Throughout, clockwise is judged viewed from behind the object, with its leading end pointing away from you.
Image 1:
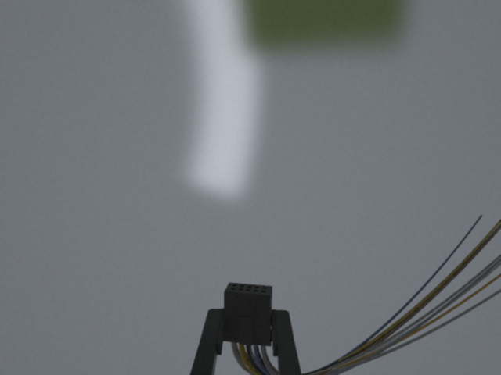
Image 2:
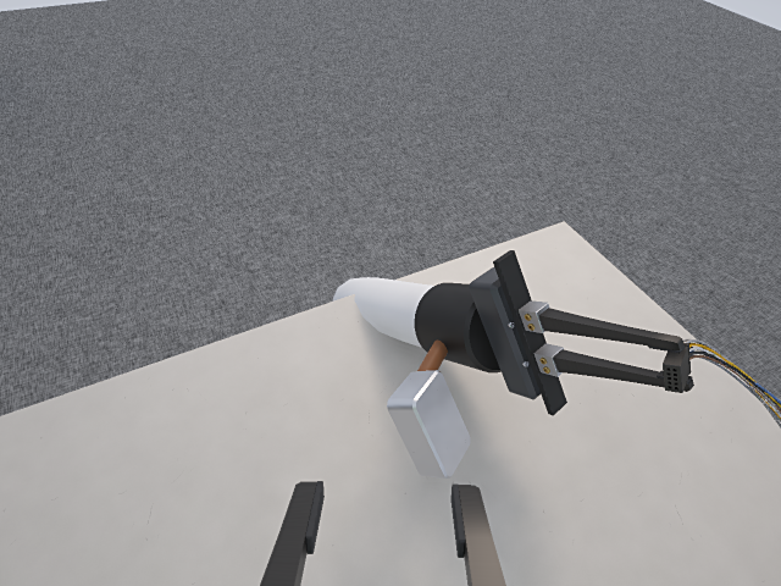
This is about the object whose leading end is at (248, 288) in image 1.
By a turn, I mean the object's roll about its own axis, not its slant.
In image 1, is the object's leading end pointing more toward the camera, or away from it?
toward
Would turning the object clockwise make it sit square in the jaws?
yes
